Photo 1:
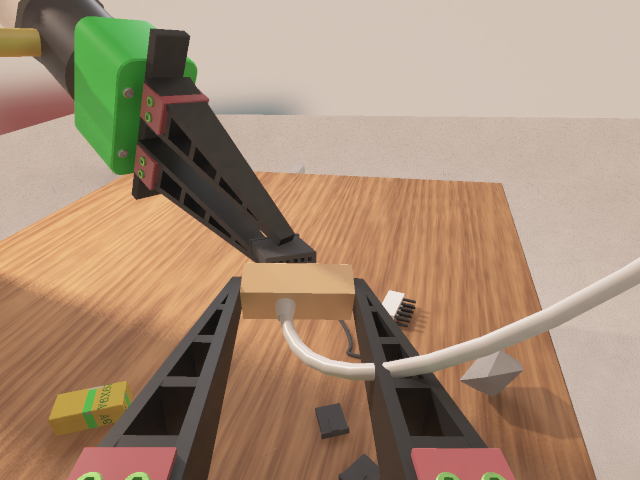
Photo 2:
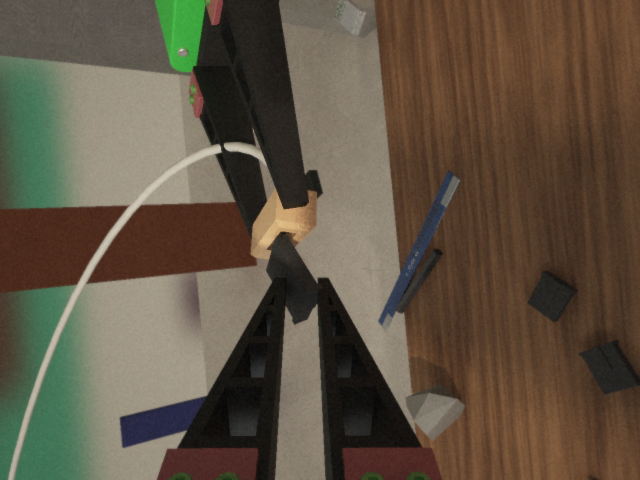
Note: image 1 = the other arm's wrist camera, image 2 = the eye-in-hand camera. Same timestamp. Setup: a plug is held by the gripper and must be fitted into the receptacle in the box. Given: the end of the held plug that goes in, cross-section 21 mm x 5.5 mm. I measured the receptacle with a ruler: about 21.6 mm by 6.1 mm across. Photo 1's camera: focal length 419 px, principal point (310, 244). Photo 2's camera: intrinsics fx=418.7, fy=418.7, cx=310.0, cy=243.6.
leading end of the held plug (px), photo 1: (291, 261)
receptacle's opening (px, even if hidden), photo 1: (286, 271)
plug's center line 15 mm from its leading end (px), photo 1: (281, 249)
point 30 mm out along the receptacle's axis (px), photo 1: (289, 220)
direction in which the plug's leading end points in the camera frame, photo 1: [0.35, 0.29, -0.89]
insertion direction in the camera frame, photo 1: [0.01, 0.69, -0.72]
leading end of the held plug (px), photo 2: (275, 253)
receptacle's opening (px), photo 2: (280, 242)
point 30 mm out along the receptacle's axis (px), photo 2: (276, 318)
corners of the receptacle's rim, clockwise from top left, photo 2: (281, 230), (296, 233), (280, 251), (266, 249)
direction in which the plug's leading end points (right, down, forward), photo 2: [-0.49, -0.75, 0.46]
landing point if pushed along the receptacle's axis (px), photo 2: (276, 243)
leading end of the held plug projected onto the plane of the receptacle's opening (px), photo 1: (291, 269)
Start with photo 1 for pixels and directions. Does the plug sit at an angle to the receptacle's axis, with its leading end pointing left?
no
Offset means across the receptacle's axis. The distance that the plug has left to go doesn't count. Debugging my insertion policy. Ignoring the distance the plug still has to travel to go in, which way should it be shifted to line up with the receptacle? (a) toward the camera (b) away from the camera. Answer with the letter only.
b
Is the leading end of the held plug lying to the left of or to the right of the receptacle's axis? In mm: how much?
right, 2 mm
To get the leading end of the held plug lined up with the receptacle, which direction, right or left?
left
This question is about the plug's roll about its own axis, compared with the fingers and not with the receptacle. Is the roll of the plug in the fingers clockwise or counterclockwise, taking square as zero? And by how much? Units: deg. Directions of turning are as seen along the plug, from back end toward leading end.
clockwise, 14°
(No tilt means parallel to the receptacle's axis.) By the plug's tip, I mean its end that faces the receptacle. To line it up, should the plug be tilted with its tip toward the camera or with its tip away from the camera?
Tilt it 27° with its tip away from the camera.
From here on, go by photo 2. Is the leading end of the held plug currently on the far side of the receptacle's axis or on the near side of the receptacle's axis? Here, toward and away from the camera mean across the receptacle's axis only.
far side
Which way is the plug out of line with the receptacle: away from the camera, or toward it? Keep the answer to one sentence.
It is out of line away from the camera.
